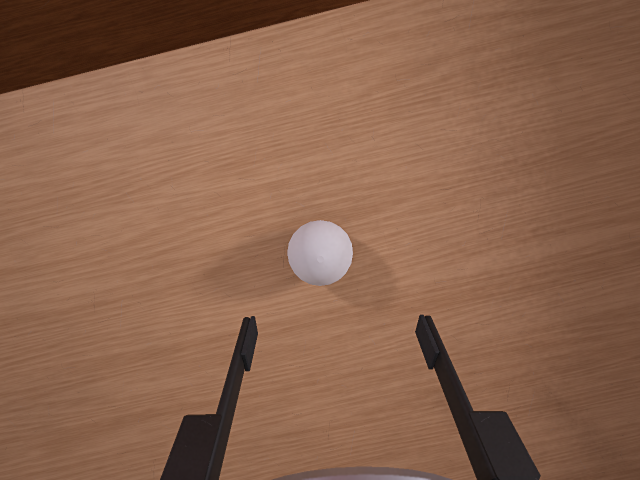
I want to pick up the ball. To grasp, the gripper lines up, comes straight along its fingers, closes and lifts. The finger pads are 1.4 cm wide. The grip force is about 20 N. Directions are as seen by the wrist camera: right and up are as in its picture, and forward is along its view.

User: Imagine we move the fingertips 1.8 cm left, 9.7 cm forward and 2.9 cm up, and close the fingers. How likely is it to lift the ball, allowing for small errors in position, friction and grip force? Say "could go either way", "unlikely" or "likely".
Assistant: likely

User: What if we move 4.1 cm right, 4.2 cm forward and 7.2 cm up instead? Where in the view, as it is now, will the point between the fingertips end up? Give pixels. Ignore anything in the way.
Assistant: (391, 203)

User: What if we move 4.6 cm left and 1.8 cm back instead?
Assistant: (244, 334)
